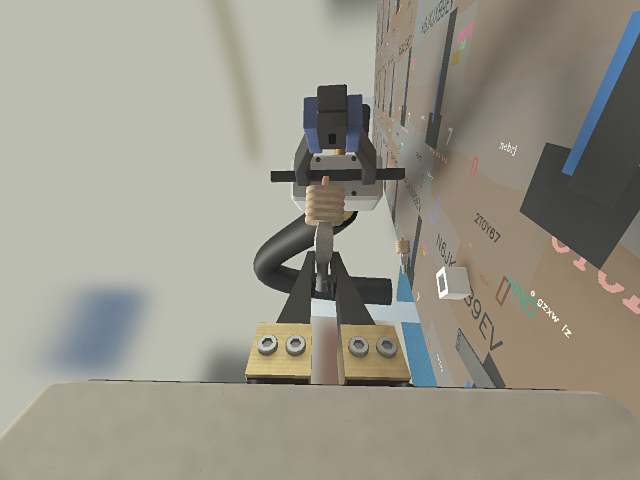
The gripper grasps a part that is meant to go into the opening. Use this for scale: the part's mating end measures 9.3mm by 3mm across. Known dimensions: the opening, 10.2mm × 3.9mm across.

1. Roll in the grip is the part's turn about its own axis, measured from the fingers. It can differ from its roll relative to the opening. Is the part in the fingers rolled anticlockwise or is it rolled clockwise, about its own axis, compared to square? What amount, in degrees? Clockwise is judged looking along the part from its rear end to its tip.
Clockwise, 4°
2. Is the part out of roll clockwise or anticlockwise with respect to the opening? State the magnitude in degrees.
Clockwise, 10°
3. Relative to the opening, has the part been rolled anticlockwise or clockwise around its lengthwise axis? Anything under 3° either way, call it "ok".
Clockwise
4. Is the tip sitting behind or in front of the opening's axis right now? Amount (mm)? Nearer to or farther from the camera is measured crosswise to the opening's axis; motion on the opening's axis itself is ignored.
In front, 1.0 mm
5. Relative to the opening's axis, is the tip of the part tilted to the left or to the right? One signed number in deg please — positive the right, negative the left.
1
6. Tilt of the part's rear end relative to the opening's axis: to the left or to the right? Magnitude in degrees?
Left, 1°
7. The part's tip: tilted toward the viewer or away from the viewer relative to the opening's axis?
Toward
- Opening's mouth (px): (332, 139)
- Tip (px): (325, 178)
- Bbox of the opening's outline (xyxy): [328, 133, 336, 144]
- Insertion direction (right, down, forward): [0.02, -0.99, 0.14]
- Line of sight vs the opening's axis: 59°
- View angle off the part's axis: 70°
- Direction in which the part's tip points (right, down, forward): [0.04, -0.99, 0.10]
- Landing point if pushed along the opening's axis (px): (326, 138)
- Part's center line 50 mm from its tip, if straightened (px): (324, 278)
